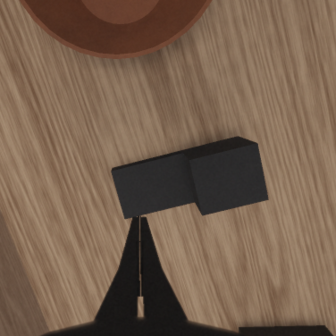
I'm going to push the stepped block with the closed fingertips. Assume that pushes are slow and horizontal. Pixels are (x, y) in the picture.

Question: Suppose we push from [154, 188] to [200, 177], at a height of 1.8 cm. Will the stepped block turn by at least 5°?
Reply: No.

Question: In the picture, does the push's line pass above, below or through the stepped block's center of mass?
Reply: Through it
